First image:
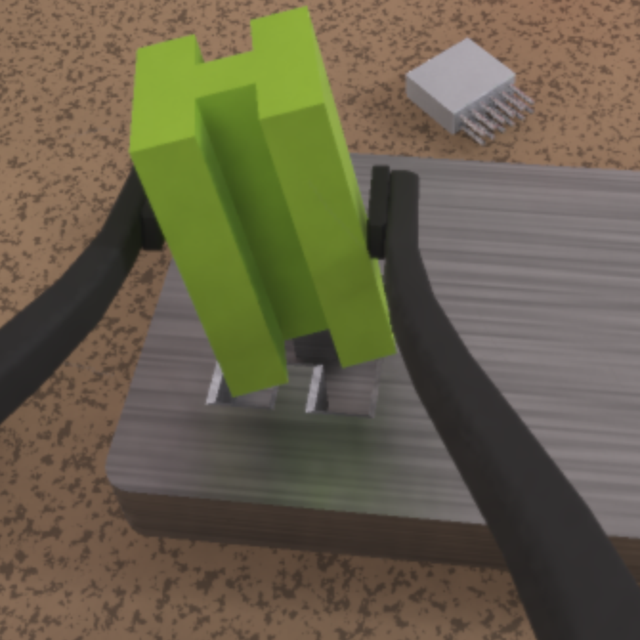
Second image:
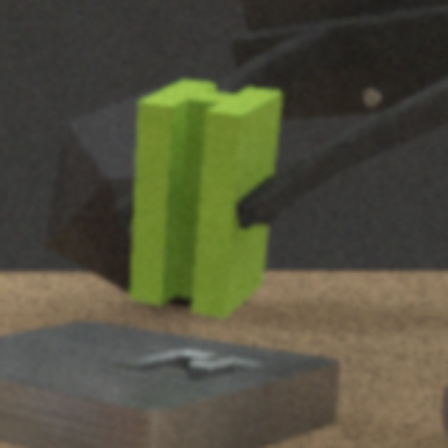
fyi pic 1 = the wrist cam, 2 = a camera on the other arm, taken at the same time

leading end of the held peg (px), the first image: (307,314)
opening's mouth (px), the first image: (304,337)
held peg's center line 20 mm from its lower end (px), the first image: (270,205)
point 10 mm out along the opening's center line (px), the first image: (298,297)
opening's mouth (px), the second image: (188,364)
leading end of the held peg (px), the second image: (197,292)
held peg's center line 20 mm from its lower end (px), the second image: (203,200)
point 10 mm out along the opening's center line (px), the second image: (189,318)
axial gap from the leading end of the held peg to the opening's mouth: 14.5 mm
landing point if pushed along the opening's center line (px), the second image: (195,358)
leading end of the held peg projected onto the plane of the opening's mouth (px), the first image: (316,372)

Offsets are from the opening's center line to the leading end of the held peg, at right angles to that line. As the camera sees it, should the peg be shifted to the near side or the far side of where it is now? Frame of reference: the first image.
the far side

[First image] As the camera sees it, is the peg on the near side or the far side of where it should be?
the near side

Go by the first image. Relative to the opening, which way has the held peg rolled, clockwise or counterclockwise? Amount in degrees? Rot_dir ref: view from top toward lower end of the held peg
16.9 degrees counterclockwise

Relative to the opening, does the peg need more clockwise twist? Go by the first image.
Yes.

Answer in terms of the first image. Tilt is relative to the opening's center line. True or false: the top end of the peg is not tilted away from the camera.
False

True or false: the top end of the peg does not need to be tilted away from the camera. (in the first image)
True

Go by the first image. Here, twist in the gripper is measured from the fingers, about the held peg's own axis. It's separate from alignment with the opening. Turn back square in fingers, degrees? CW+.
+10.9°

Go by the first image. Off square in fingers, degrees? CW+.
-10.9°

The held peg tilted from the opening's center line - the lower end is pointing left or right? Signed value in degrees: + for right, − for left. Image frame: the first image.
7.3

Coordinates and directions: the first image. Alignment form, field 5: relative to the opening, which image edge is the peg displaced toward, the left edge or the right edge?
Right edge

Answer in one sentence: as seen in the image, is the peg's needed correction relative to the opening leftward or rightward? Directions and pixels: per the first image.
Its needed correction is leftward.
